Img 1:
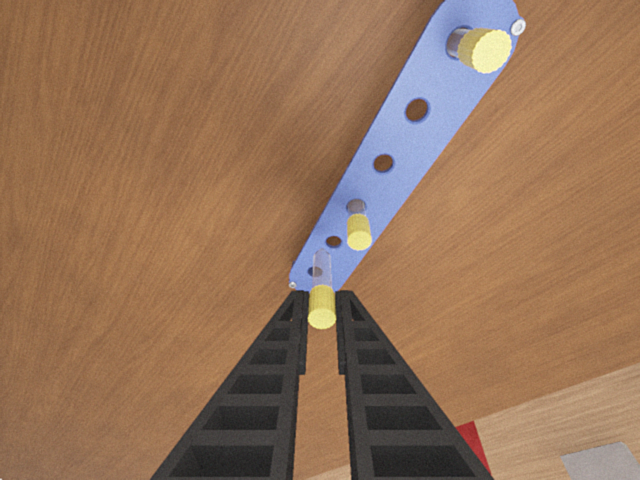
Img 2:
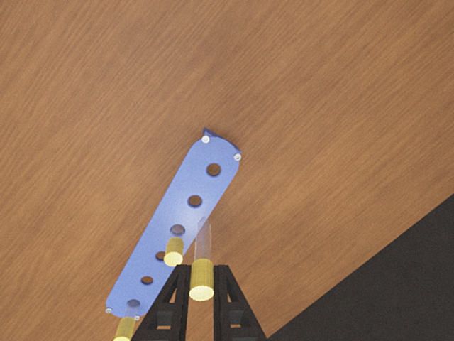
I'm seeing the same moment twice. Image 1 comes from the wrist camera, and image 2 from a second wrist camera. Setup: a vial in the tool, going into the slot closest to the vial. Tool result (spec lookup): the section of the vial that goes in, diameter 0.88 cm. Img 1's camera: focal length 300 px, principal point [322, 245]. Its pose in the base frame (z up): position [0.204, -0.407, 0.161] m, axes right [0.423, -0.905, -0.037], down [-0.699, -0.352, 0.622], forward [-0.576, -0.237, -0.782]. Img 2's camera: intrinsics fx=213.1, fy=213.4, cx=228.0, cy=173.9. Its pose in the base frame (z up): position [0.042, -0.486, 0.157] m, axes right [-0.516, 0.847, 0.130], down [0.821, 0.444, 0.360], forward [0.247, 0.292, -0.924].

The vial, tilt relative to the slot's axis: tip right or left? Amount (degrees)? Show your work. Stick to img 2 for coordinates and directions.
Tip at [204, 217]
50 mm back along its center line: [201, 289]
If it were straight, that would be at [206, 279]
The difference has a component of 5.1 px left
At about 2.24 px/mm, that's 5.1 / 2.24 = 2.3 mm
Its back end leans asin(2.3 / 50) = 3° that way, so its tip points right
Answer: 3 deg right
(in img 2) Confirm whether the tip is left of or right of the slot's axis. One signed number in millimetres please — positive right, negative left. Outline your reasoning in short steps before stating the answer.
Tip at [204, 217], slot at [195, 201]
Gap along the axis ≈ 12.3 mm
Pushed straight in, it lands at [203, 208]
Its miss has a component of 8.6 px right
Scale that way ≈ 1.42 px/mm
Offset = 8.6 / 1.42 = 6.1 mm
Answer: 6.1
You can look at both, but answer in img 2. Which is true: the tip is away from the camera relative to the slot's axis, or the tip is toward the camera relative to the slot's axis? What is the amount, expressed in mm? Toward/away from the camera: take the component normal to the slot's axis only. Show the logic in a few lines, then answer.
Img 2: tip at [204, 217], slot at [195, 201]
Img 1: tip at [322, 249], slot at [333, 243]
Let g be the gap along the axis, d the offset away from img 2's camera, and s the offset to the right in img 2
s ≈ 6.0 mm
In img 2 it looks 10.4 mm out along the axis: 0.47 g + 0.88 d - 0.04 s = 10.4
In img 1 it looks 3.5 mm out along the axis: 0.62 g - 0.79 d + 0.04 s = 3.5
Solving: g = 12.3 mm, d = 5.5 mm
Answer: 5.5 mm away
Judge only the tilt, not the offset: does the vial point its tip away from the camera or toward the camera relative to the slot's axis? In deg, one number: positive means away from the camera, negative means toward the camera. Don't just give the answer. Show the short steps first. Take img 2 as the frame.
If it were straight, the vial would be seen about 33° from end-on
It's seen about 40° from end-on
Its back end leans 40 - 33 = 7° away from the camera, so its tip points toward the camera
Answer: -7
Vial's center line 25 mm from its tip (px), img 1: [322, 277]
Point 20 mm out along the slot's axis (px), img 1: [333, 266]
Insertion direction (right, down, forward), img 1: [0.04, -0.62, 0.78]
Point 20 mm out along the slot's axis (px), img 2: [194, 217]
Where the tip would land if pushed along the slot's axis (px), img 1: [322, 235]
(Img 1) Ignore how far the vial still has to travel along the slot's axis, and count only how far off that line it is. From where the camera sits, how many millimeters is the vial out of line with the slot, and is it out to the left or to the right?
6.4 mm, to the left
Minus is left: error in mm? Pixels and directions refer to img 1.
-6.4 mm
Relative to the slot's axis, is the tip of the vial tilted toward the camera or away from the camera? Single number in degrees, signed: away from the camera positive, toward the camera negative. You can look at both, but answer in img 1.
8
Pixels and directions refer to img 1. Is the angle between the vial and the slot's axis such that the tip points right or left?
Left
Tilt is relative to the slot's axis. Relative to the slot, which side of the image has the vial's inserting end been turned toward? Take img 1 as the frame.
Left
